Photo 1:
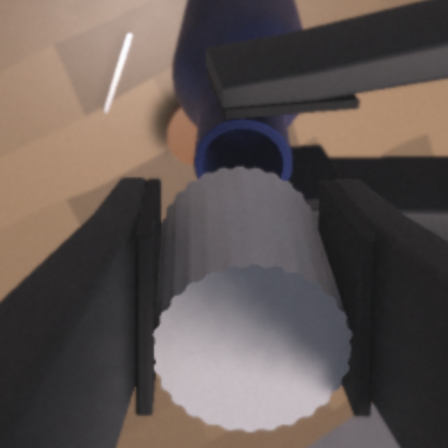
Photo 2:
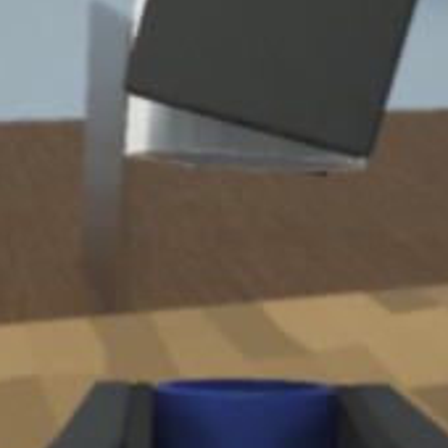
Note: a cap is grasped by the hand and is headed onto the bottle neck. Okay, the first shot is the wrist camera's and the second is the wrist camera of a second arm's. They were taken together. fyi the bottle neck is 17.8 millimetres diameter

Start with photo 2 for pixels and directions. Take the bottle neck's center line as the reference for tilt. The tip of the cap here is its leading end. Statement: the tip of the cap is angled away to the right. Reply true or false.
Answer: false
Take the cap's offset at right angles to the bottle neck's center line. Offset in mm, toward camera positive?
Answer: -1 mm
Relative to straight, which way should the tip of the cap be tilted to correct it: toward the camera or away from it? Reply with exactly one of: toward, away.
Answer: toward
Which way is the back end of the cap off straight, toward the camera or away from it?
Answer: Toward the camera, by 3°.
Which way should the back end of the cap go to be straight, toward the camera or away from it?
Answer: Away from the camera, by 3°.
